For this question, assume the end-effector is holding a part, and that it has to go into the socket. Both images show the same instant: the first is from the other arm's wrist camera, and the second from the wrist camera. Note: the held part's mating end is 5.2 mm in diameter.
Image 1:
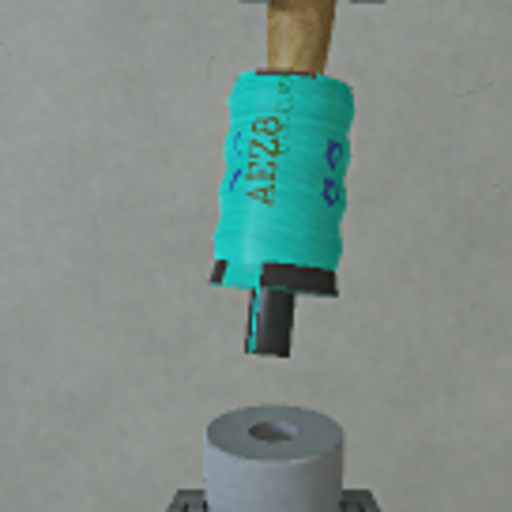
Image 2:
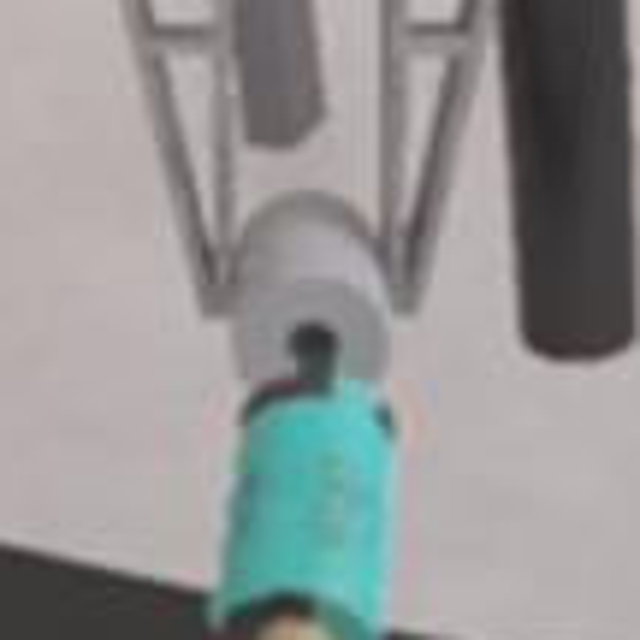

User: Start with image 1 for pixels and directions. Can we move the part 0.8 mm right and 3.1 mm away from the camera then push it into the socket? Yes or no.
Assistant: No. Swing the part's back end 6 degrees left and 19 degrees towards the camera, pivoting on its tip. Then make that move, and guide it straight in.
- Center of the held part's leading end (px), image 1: (267, 355)
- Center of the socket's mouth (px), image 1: (273, 431)
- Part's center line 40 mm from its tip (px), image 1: (300, 19)
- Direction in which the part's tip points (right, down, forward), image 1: [-0.10, 0.98, -0.18]
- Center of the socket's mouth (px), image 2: (311, 346)
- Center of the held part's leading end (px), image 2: (322, 369)
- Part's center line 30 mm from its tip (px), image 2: (296, 622)
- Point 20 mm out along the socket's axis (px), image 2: (317, 442)
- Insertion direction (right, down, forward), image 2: [0.01, -0.32, 0.95]
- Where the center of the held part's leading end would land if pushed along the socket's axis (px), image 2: (319, 319)
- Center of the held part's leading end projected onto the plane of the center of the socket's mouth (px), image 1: (267, 442)
